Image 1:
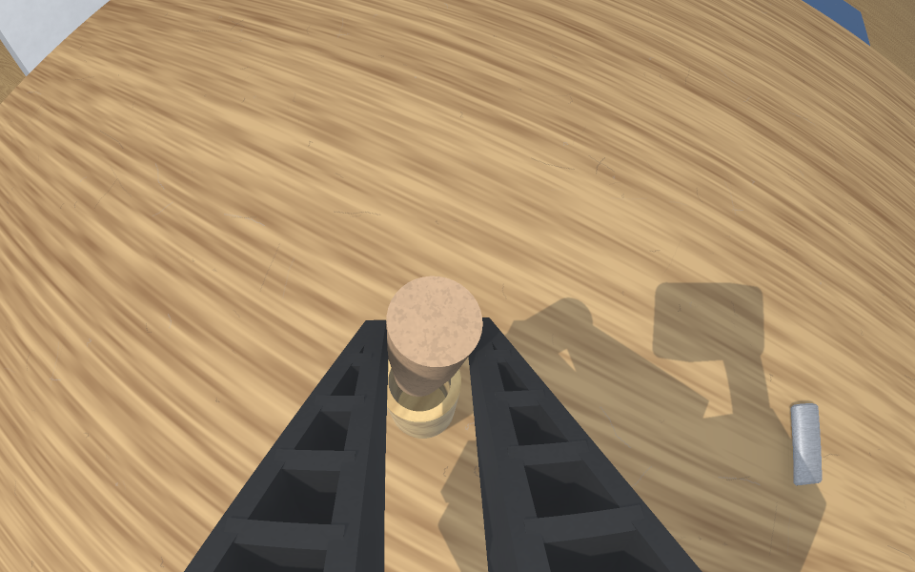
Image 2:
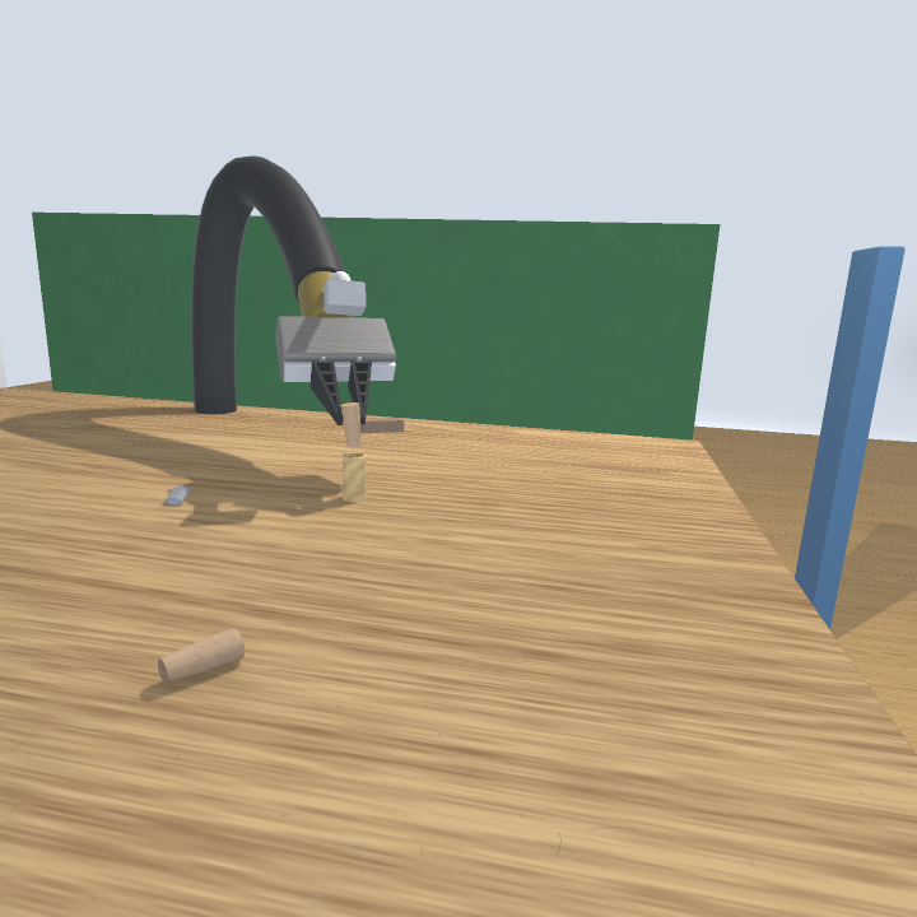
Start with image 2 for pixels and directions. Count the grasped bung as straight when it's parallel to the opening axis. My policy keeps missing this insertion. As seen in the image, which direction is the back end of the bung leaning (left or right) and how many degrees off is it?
Left, 6 degrees
